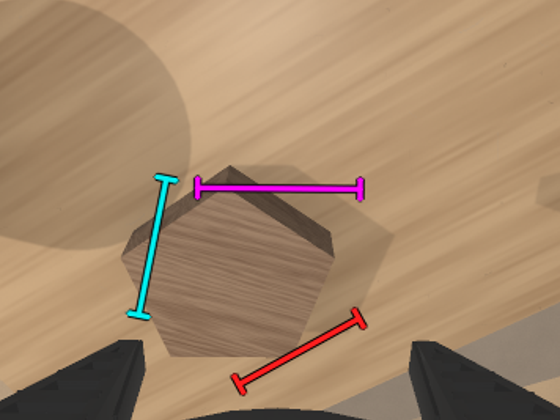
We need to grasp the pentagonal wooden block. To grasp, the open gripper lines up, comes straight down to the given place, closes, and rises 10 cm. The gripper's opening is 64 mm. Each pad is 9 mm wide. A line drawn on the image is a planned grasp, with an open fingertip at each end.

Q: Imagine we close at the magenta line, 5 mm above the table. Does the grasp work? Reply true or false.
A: false
